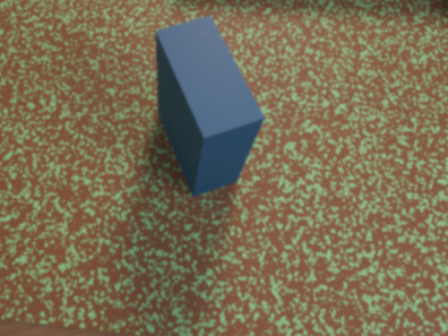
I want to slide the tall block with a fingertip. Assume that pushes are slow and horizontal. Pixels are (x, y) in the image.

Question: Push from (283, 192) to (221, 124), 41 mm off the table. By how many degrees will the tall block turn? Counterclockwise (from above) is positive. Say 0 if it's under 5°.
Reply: 0
